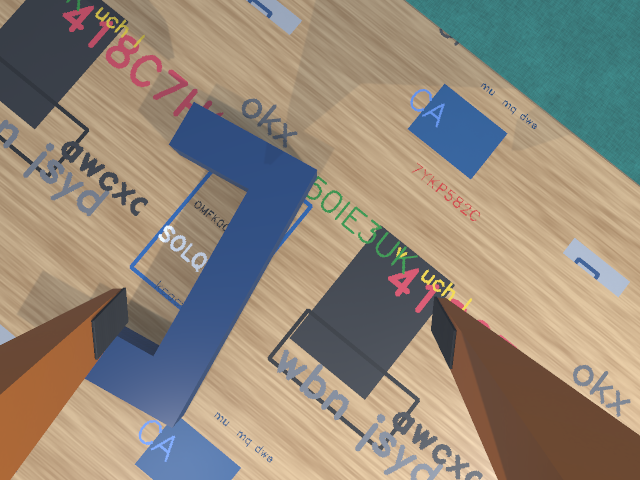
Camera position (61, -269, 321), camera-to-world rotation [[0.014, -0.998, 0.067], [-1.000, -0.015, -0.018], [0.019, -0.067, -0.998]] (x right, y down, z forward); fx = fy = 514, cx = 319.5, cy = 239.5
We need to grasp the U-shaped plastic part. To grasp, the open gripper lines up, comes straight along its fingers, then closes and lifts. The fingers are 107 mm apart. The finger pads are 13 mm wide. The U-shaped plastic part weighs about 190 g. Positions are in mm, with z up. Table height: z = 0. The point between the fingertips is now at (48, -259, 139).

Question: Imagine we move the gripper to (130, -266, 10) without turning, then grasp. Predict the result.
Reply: A finger hits the U-shaped plastic part on the way in.
